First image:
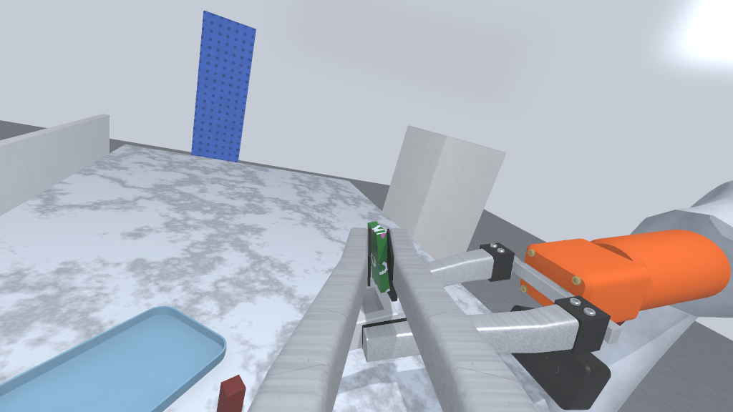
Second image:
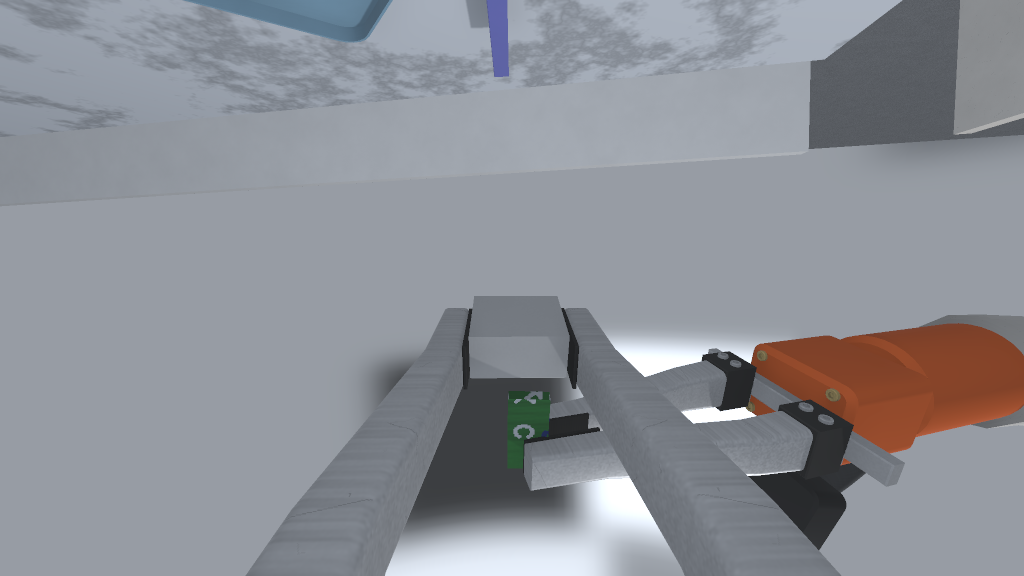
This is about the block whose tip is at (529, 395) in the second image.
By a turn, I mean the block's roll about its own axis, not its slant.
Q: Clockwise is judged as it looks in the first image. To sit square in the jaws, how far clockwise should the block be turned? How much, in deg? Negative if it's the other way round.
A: 17

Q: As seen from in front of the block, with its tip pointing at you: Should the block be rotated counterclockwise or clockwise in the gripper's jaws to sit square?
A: Counterclockwise

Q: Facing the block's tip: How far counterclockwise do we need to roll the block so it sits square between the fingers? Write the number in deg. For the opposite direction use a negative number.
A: 17

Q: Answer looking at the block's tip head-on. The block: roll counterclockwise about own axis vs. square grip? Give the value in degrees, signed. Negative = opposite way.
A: -17
